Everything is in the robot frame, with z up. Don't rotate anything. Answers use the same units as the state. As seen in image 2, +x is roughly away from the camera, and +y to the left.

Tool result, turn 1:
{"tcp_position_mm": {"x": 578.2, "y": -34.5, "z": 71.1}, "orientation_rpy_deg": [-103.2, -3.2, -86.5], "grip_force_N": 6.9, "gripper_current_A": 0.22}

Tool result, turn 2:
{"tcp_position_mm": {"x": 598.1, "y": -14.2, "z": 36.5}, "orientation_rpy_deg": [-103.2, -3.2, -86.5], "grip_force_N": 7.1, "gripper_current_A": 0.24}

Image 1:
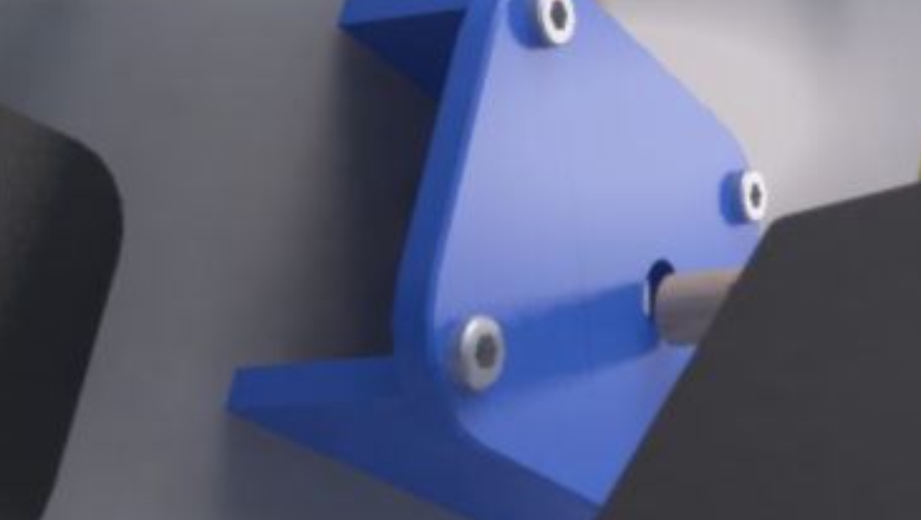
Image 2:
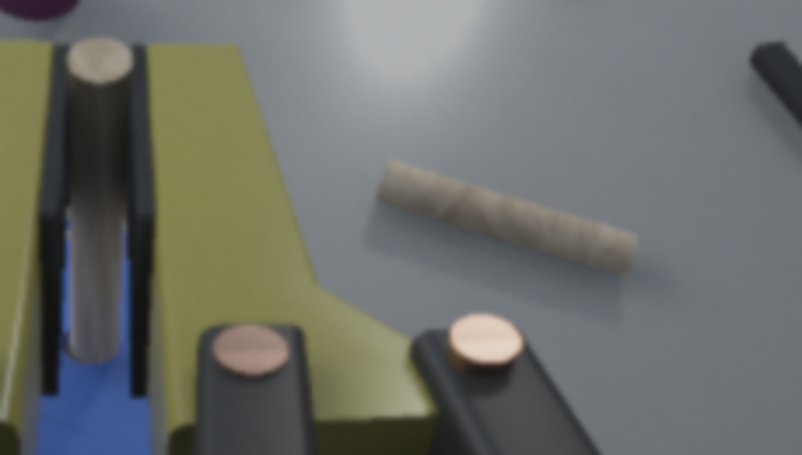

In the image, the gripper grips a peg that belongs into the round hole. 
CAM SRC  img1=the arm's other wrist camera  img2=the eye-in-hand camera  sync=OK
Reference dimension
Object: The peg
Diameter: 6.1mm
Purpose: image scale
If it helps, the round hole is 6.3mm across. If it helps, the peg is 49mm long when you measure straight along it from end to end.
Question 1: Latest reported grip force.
7.1 N
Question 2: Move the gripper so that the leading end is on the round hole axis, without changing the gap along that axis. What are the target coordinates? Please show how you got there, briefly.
Now at {"x": 598.1, "y": -14.2, "z": 36.5}
Move by {"x": 0.7, "y": 1.1, "z": 0.0}
x: 598.1 + 0.7 = 598.8
y: -14.2 + 1.1 = -13.1
z: 36.5 + 0.0 = 36.5
Answer: {"x": 598.8, "y": -13.1, "z": 36.5}
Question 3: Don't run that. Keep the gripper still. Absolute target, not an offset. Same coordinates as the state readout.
{"x": 598.1, "y": -14.2, "z": 36.5}
